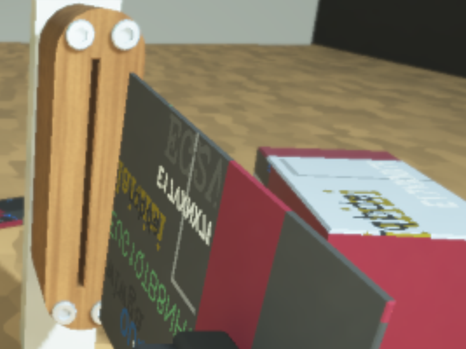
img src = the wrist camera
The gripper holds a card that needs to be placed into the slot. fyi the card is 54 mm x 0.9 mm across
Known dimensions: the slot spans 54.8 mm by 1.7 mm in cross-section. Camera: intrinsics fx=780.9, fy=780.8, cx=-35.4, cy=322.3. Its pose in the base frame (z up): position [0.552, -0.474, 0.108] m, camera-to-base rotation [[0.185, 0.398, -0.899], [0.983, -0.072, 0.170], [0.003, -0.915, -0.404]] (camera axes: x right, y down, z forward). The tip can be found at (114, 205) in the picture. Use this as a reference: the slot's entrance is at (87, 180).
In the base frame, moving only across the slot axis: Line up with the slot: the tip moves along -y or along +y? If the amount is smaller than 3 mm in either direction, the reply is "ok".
ok
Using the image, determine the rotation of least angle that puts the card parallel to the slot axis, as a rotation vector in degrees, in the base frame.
[-1, -8, -5]
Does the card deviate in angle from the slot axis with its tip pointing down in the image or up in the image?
Up
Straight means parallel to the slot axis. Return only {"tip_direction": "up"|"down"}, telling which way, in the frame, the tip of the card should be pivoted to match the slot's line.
{"tip_direction": "down"}
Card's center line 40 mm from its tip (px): (180, 303)
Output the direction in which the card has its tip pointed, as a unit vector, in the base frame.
[-0.99, 0.08, 0.14]
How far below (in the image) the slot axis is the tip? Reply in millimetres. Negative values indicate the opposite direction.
-1.3
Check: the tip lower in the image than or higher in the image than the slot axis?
Higher
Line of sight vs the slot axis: 16.8°
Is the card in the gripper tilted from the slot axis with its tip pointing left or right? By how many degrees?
Left, 5.0°
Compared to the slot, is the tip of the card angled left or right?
Left.
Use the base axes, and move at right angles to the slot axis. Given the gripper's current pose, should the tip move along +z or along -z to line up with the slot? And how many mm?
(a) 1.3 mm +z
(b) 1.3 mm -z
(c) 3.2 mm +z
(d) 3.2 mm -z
b
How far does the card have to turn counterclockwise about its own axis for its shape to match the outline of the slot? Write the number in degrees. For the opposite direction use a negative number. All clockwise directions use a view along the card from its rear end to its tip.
0.3
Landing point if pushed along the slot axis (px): (92, 175)
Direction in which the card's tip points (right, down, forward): [-0.11, -0.52, 0.84]
